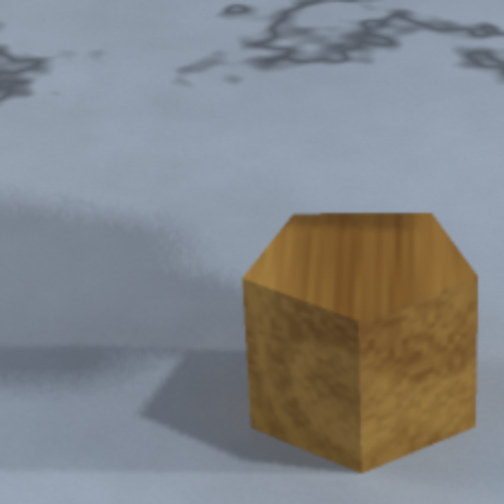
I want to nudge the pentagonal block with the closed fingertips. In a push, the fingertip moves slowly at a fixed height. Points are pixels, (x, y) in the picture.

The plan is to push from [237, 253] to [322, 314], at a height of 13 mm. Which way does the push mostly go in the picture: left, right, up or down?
right

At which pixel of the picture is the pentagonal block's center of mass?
[362, 335]

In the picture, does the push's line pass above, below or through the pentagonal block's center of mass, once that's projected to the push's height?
Through it

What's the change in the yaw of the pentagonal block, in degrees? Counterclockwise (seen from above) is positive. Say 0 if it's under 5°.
0
